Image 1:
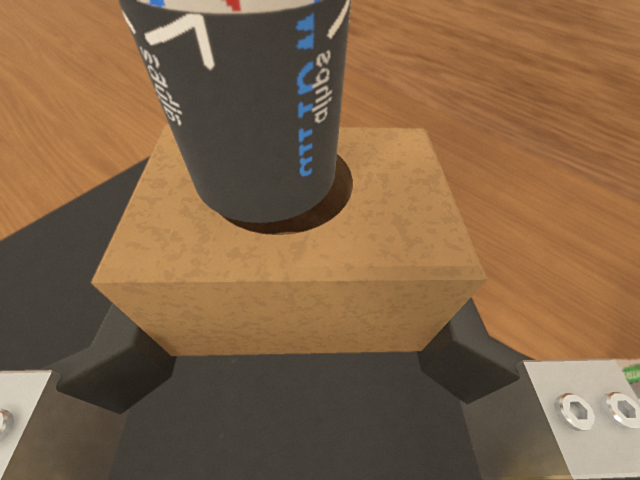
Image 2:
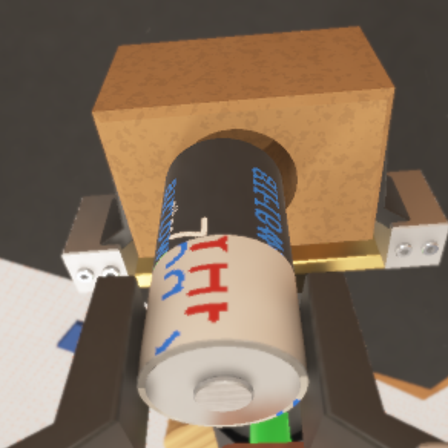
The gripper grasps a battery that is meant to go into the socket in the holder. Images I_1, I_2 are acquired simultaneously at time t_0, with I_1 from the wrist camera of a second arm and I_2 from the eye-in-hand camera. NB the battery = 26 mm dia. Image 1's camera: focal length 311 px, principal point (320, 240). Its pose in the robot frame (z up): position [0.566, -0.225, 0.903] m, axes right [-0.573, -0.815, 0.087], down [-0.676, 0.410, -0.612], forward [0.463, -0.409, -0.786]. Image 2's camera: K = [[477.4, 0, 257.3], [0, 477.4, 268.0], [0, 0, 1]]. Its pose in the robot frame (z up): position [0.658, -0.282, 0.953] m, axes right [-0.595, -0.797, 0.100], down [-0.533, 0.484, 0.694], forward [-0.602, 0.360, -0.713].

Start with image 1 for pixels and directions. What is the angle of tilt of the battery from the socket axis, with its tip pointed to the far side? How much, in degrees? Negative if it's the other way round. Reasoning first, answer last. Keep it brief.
Tip at (265, 170)
20 mm back along its center line: (249, 57)
If it were straight, that would be at (251, 55)
The difference has a component of 1.8 px to the near side
At about 3.23 px/mm, that's 1.8 / 3.23 = 0.6 mm
Its rear end leans asin(0.6 / 20) = 2° that way, so its tip points to the far side
So: 2
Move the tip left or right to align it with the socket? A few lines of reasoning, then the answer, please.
Tip at (265, 170), socket at (281, 178)
Gap along the axis ≈ 1.7 mm
Pushed straight in, it lands at (266, 177)
Its miss has a component of 14.5 px left
Scale that way ≈ 5.25 px/mm
Offset = 14.5 / 5.25 = 2.8 mm
So: right
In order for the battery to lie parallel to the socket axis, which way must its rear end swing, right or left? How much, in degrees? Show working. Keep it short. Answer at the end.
Tip at (265, 170)
20 mm back along its center line: (249, 57)
If it were straight, that would be at (251, 55)
The difference has a component of 1.7 px left
At about 7.47 px/mm, that's 1.7 / 7.47 = 0.2 mm
Its rear end leans asin(0.2 / 20) = 1° that way, so its tip points right
So: right, 1°
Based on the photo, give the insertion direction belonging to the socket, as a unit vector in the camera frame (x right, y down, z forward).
[-0.04, 0.61, 0.79]
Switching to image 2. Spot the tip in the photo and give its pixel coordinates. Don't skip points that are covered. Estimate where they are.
(224, 188)
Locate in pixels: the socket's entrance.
(237, 184)
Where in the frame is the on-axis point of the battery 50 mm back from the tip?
(223, 390)
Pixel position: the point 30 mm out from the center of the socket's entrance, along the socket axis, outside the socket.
(240, 280)
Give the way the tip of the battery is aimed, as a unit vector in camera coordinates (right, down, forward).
[-0.05, -0.73, 0.69]
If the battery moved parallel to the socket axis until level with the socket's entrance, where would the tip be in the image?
(224, 183)
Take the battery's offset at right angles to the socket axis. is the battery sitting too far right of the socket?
no
